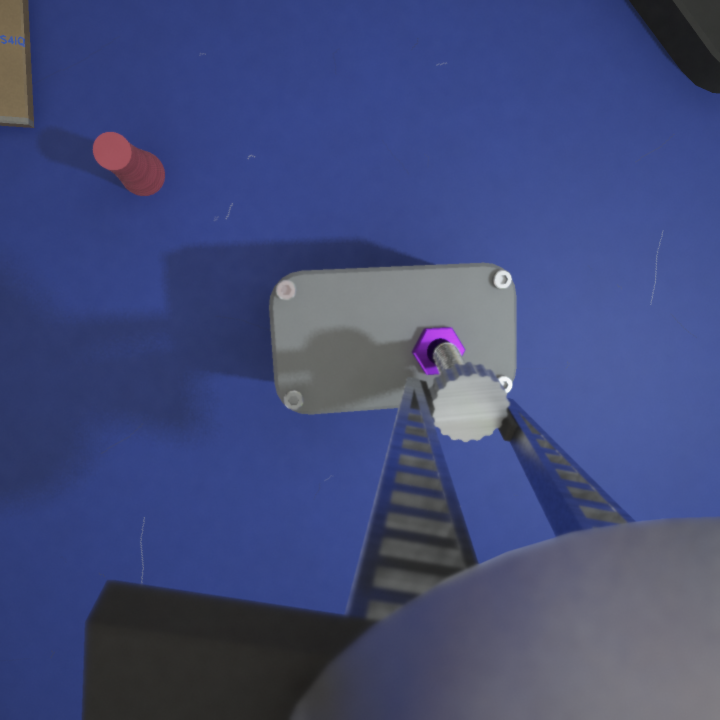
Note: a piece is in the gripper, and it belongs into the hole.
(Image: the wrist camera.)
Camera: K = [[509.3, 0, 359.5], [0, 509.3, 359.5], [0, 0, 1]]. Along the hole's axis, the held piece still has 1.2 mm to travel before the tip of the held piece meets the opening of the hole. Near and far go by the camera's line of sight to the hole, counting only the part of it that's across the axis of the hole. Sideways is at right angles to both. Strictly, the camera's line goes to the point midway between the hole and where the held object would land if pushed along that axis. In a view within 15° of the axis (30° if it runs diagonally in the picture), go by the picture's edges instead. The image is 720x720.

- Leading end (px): [446, 353]
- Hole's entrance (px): [440, 351]
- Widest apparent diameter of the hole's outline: 27 px
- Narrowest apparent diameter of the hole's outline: 26 px
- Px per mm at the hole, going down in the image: 3.3
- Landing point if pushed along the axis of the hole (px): [444, 353]

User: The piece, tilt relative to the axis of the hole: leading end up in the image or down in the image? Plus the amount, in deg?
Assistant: 17 degrees up

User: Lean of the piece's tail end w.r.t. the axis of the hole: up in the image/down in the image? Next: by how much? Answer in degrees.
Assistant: 17 degrees down

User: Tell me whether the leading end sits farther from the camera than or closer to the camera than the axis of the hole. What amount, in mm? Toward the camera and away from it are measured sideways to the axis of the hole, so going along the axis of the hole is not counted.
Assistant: 1.6 mm farther

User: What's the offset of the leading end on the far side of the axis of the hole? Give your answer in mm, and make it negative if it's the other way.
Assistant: 1.6
